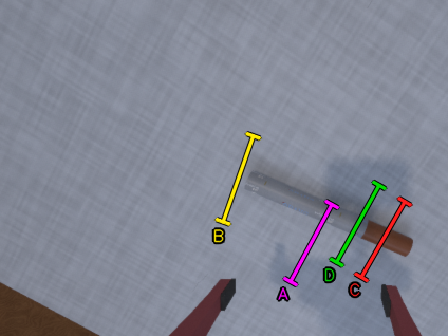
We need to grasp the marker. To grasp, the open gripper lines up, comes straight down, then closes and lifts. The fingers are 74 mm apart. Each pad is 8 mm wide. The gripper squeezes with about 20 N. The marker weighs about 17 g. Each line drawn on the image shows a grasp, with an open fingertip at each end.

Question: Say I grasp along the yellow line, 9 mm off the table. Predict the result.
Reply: The fingers miss it, and close on air.
